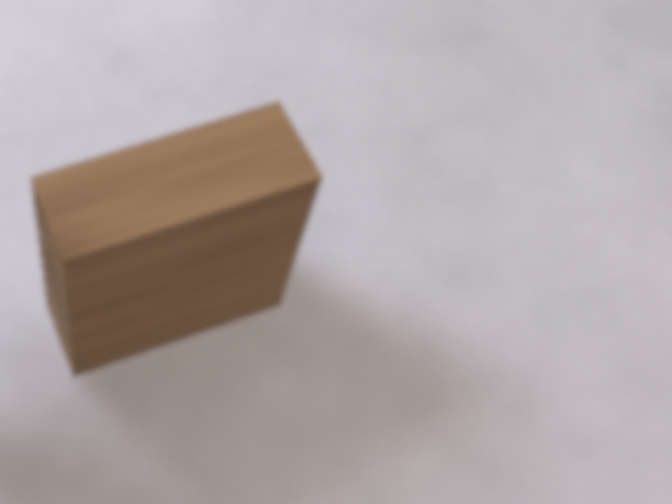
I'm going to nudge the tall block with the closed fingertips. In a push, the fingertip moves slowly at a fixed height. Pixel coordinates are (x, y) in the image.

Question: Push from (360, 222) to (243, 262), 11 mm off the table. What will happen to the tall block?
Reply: It slides along with almost no turn.
